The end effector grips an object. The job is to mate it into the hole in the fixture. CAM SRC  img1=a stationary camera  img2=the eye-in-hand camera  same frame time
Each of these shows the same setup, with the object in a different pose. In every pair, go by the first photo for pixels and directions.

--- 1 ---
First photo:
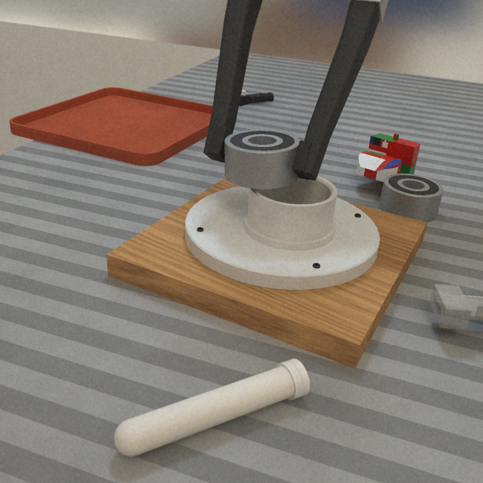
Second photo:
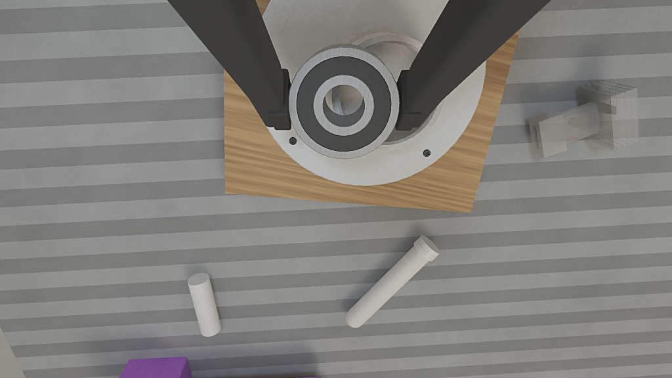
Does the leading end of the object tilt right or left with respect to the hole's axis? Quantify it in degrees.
right, 3 degrees
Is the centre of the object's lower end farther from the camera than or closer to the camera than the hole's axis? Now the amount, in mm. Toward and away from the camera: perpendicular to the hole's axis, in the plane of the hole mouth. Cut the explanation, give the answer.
farther, 6 mm
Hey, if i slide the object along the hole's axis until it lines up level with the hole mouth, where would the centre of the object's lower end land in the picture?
(261, 180)
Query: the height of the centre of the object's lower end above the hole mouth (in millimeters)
3 mm

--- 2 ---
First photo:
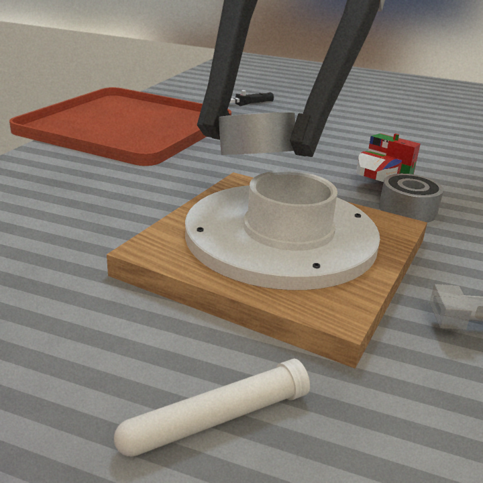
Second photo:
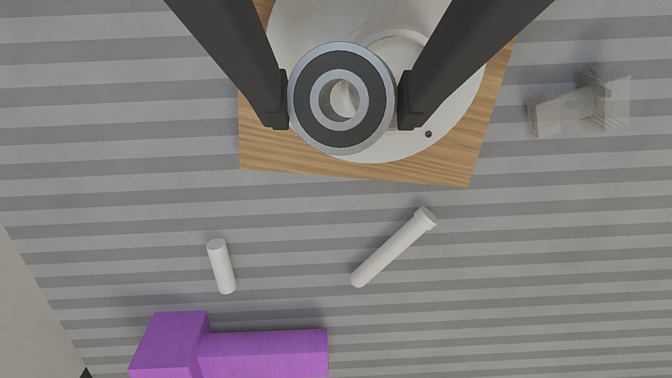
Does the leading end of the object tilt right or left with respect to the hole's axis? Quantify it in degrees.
right, 8 degrees
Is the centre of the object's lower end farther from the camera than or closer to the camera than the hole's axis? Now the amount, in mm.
farther, 6 mm
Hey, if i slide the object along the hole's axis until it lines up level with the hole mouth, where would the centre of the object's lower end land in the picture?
(256, 179)
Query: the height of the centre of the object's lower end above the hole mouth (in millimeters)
17 mm

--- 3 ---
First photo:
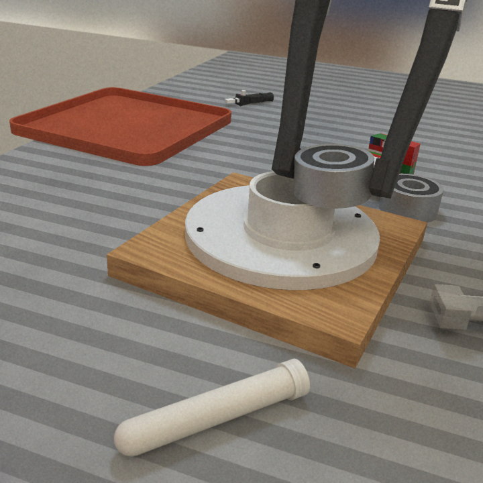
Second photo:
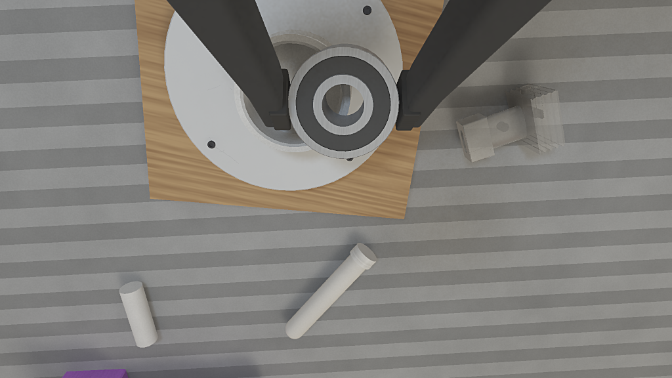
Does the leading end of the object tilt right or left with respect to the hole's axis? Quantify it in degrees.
right, 5 degrees
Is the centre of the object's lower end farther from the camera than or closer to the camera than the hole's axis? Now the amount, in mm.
closer, 5 mm
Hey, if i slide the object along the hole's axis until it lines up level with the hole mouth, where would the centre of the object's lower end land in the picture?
(331, 195)
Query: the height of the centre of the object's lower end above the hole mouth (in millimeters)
2 mm
